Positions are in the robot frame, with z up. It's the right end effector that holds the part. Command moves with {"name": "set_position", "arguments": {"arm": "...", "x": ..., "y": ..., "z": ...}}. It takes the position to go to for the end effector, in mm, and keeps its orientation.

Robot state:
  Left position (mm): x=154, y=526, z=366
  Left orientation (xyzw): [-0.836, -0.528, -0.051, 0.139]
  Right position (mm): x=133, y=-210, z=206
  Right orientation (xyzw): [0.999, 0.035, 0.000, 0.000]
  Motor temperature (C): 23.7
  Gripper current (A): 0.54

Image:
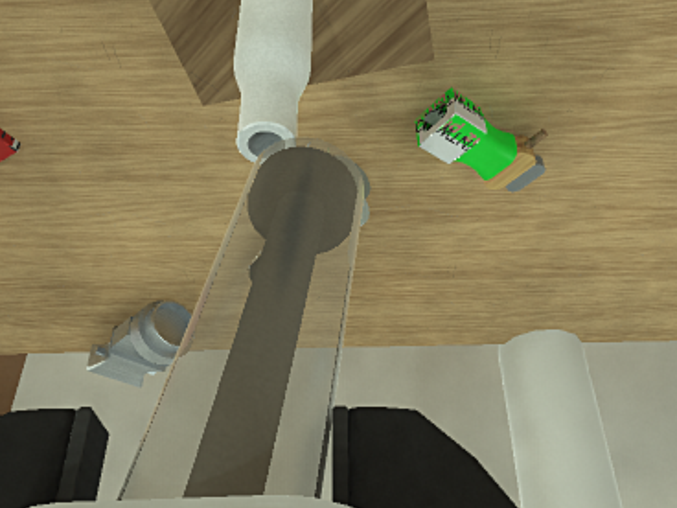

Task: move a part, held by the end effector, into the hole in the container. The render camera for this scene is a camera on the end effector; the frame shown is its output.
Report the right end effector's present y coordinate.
-210 mm
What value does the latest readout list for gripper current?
0.54 A
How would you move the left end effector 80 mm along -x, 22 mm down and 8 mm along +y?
{"name": "set_position", "arguments": {"arm": "left", "x": 74, "y": 534, "z": 344}}
